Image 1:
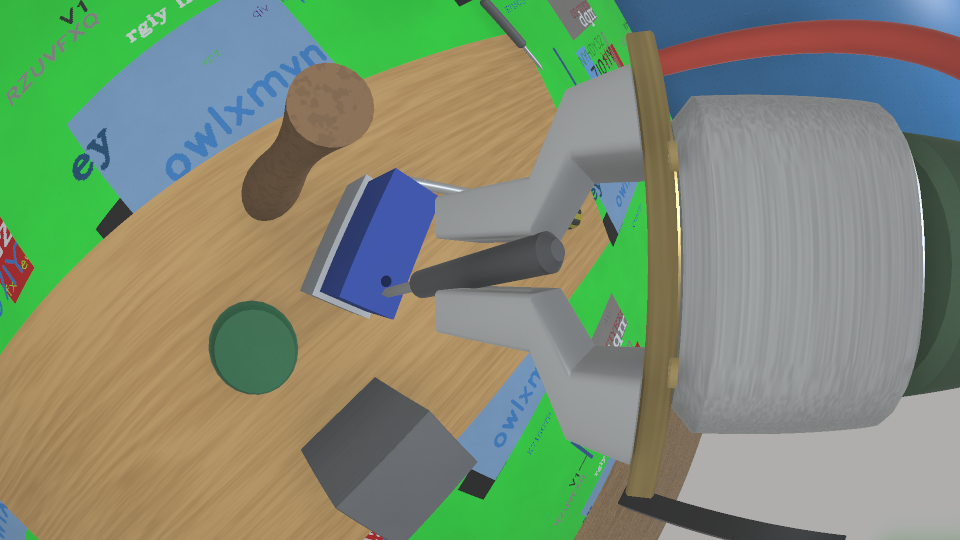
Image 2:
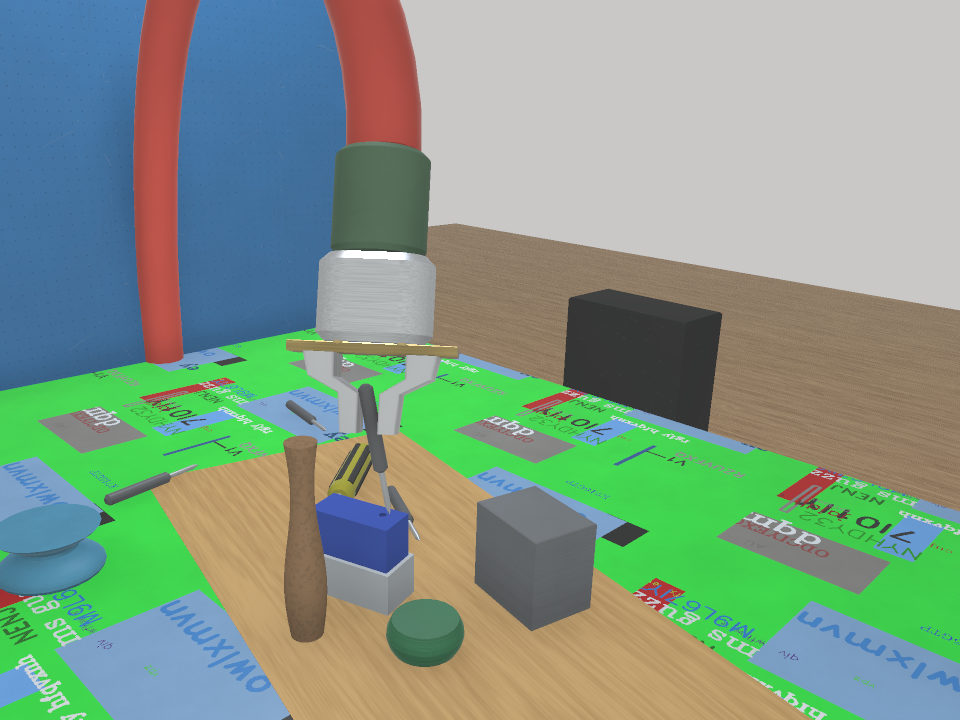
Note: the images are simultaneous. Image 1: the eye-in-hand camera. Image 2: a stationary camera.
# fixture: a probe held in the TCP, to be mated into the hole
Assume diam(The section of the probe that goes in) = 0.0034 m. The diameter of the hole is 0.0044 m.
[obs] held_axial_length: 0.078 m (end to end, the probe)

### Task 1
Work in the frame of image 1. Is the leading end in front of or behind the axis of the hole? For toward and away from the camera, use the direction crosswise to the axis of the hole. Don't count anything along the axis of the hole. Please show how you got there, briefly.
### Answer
Image 1: leading end at (382, 293), hole at (386, 281)
Image 2: leading end at (389, 513), hole at (382, 514)
Let g be the gap along the axis, d the offset away from image 1's camera, and s the offset downward in image 1
s ≈ 4.7 mm
In image 1 it looks -1.0 mm out along the axis: 0.43 g + 0.9 d - 0.04 s = -1.0
In image 2 it looks 0.5 mm out along the axis: 0.88 g + 0.45 d - 0.14 s = 0.5
Solving: g = 2.4 mm, d = -2.0 mm
So: in front
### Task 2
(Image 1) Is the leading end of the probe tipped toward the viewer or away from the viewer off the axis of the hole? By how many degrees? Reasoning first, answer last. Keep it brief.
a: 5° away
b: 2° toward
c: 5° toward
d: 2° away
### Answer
Leading end at (382, 293)
50 mm back along its center line: (467, 272)
If it were straight, that would be at (470, 307)
The difference has a component of 4.8 px toward the viewer
At about 3.23 px/mm, that's 4.8 / 3.23 = 1.5 mm
Its back end leans asin(1.5 / 50) = 2° that way, so its leading end points away from the viewer
So: d
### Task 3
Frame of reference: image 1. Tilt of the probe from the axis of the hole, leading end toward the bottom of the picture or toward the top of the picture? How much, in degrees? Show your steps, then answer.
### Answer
Leading end at (382, 293)
50 mm back along its center line: (467, 272)
If it were straight, that would be at (470, 307)
The difference has a component of 34.6 px toward the top of the picture
At about 4.14 px/mm, that's 34.6 / 4.14 = 8.4 mm
Its back end leans asin(8.4 / 50) = 10° that way, so its leading end points toward the bottom of the picture
So: 10° down
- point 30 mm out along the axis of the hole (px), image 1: (430, 285)
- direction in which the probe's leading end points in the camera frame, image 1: [-0.63, 0.17, 0.75]
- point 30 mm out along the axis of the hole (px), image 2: (382, 466)
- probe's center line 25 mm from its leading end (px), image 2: (381, 473)
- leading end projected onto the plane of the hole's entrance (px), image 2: (389, 517)
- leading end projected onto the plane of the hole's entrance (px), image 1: (379, 293)
